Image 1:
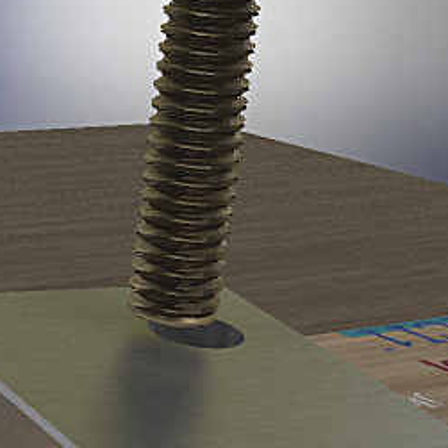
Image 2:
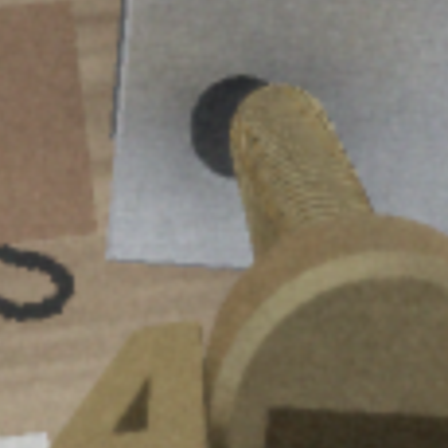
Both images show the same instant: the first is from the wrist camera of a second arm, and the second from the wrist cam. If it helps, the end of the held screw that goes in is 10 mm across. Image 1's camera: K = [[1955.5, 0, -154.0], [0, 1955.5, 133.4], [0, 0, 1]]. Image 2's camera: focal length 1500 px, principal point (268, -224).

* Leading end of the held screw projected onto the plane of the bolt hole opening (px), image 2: (277, 127)
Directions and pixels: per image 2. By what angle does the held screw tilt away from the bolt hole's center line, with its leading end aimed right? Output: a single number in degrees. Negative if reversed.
-1.3
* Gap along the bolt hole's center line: 2.4 mm
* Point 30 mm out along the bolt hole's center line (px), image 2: (255, 215)
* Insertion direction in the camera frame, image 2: [-0.06, 0.00, 1.00]
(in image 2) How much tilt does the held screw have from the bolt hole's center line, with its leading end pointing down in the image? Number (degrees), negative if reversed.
-0.4
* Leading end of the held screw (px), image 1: (172, 312)
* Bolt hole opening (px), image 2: (241, 127)
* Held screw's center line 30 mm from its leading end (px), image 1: (208, 34)
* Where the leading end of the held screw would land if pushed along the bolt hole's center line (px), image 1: (168, 333)
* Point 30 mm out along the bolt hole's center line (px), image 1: (239, 57)
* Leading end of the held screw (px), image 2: (279, 132)
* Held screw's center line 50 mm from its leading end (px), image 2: (345, 321)
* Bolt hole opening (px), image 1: (195, 330)
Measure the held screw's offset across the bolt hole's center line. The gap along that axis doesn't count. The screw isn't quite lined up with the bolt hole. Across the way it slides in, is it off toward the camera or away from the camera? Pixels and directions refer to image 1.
toward
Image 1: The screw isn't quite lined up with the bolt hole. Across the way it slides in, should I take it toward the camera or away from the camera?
away
